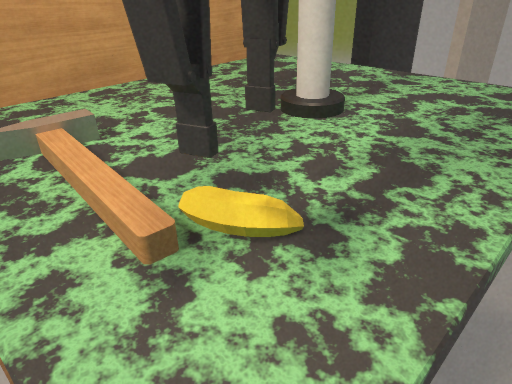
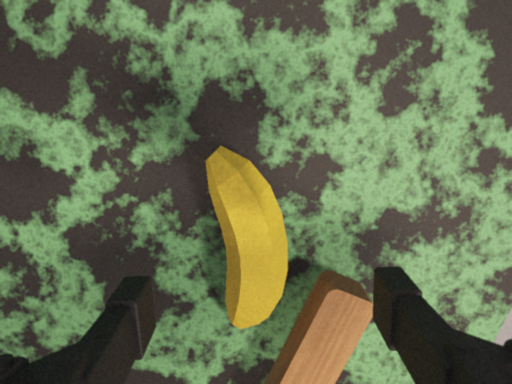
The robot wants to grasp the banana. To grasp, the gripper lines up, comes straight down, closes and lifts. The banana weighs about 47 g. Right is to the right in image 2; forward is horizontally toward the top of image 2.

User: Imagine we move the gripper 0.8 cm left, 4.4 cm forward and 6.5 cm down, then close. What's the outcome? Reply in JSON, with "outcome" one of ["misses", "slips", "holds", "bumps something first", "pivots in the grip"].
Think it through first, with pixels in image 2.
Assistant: Open fingertips: (165, 148) and (322, 142)
Their height above the table: 1.5 cm
Way in: clear.
The fingers overlap it by 0.3 cm from their tips.
They meet a corner or a slope.
That's too steep for friction to hold.
Answer: {"outcome": "slips"}

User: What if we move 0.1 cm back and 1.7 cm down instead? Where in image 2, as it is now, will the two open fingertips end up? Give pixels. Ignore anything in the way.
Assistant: (165, 281) and (359, 274)

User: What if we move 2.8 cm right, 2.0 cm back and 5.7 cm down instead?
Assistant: (241, 278) and (392, 273)

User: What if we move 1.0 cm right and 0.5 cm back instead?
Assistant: (183, 314) and (400, 305)

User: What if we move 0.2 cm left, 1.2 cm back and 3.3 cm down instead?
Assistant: (170, 288) and (343, 281)

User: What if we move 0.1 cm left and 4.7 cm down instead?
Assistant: (176, 249) and (340, 243)

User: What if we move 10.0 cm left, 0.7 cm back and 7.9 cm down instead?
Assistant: (7, 240) and (145, 234)

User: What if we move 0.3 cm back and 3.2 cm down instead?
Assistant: (173, 269) and (349, 262)
